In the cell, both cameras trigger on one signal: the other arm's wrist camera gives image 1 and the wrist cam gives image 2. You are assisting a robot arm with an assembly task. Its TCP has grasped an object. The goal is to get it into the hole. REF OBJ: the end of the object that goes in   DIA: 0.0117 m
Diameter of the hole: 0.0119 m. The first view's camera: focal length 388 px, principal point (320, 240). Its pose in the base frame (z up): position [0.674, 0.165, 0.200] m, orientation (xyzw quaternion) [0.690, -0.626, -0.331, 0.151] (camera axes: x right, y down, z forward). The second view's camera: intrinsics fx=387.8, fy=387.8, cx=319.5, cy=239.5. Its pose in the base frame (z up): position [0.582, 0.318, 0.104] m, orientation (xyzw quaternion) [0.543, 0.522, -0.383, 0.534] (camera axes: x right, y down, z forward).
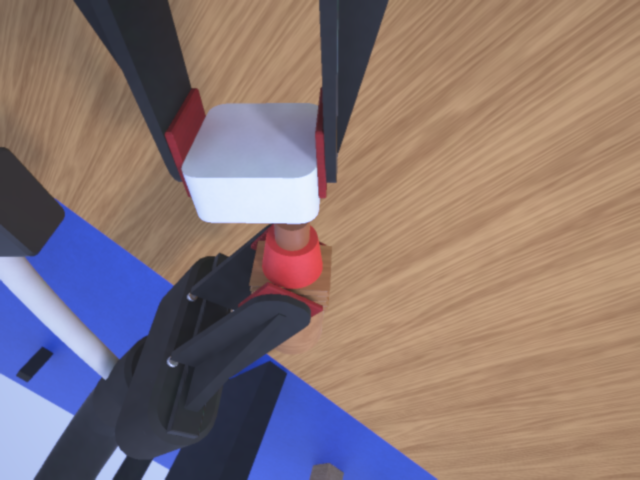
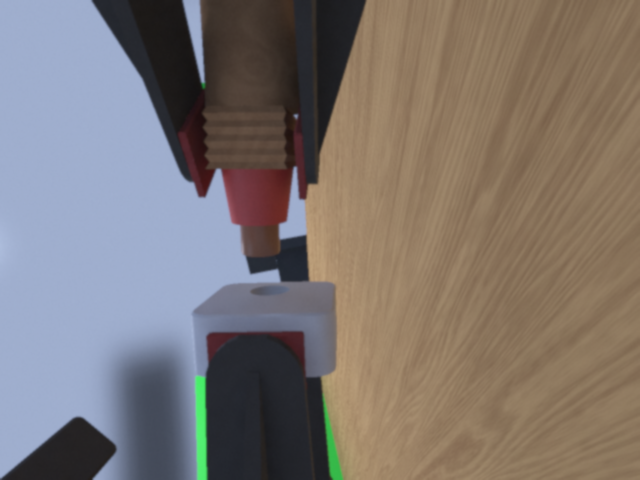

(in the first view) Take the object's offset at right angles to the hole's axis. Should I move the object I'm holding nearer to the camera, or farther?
I should move it farther.
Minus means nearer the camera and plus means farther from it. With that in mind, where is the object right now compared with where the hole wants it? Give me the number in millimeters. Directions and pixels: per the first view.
-3 mm
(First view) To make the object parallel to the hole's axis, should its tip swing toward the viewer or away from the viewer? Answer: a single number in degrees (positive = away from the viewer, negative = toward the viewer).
3
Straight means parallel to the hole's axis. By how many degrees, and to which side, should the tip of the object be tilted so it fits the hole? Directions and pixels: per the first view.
4° to the left
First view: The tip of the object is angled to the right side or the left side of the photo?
It is angled to the right side.
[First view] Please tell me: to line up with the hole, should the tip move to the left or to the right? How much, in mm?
1 mm left
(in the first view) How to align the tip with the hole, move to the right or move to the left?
Left
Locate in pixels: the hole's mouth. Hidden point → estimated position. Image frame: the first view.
(285, 185)
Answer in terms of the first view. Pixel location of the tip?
(292, 217)
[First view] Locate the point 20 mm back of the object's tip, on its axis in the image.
(292, 256)
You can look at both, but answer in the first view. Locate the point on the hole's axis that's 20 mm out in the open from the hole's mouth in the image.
(291, 230)
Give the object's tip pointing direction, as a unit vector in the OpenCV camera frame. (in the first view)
[0.05, -0.64, -0.76]
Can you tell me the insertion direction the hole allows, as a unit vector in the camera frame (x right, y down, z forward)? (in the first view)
[-0.04, -0.68, -0.74]
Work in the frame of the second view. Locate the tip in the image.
(260, 252)
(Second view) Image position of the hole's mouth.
(269, 290)
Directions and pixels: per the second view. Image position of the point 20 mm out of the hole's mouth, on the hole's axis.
(266, 224)
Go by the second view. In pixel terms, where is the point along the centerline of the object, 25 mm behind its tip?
(257, 168)
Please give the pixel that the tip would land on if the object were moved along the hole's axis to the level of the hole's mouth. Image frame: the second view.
(262, 289)
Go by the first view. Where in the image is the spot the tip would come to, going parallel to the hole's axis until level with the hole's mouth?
(288, 190)
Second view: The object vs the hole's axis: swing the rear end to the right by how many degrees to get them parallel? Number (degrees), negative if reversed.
-1
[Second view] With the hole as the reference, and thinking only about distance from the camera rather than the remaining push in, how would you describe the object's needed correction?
Closer to the camera
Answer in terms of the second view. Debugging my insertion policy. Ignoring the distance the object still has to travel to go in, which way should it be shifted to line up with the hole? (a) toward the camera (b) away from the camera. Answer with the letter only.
a
